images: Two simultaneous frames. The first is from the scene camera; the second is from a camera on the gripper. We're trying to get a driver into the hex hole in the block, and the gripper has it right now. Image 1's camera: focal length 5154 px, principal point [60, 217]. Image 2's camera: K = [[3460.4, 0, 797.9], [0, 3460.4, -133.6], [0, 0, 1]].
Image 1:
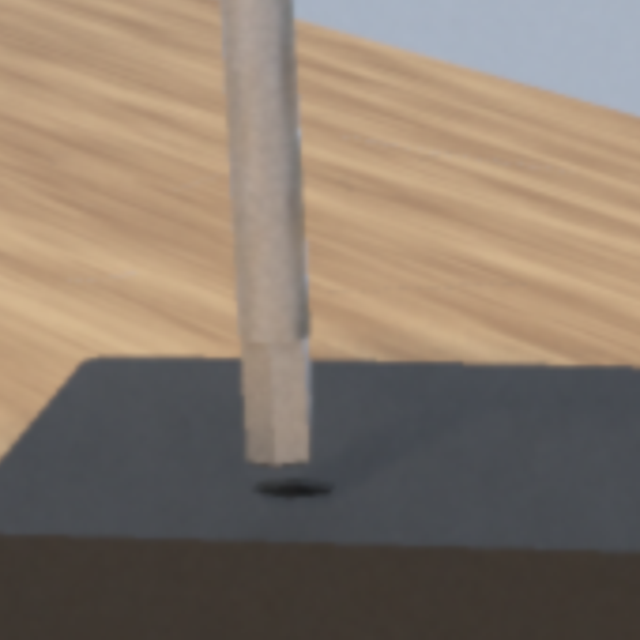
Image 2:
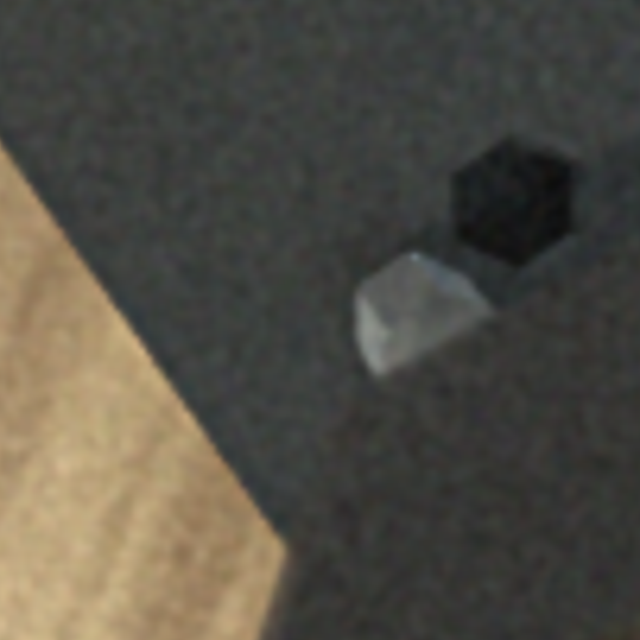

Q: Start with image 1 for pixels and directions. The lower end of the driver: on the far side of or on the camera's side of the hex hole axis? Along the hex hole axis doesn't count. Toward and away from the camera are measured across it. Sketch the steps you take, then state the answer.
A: Image 1: tip at [281, 460], hex hole at [293, 488]
Image 2: tip at [411, 310], hex hole at [518, 207]
Let g be the gap along the axis, d the offset away from image 1's camera, and s the offset to the right in image 1
s ≈ -1.0 mm
In image 1 it looks 2.1 mm out along the axis: 0.97 g + 0.23 d = 2.1
In image 2 it looks -6.7 mm across the axis (right is positive): 1.0 d - 0.03 s = -6.7
Solving: g = 3.8 mm, d = -6.7 mm
=> Camera's side
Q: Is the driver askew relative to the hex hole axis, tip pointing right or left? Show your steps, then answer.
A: Tip at [281, 460]
30 mm back along its center line: [261, 83]
If it were straight, that would be at [278, 83]
The difference has a component of 17.2 px left
At about 12.92 px/mm, that's 17.2 / 12.92 = 1.3 mm
Its tail end leans asin(1.3 / 30) = 2° that way, so its tip points right
=> Right
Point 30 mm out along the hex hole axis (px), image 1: [290, 117]
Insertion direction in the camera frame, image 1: [0.02, 0.98, 0.18]
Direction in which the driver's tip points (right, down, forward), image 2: [-0.26, -0.09, 0.96]
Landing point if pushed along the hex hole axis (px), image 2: [396, 290]
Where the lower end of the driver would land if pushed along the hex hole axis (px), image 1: [281, 507]
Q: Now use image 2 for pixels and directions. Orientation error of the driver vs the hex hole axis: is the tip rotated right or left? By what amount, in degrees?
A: Right, 1°
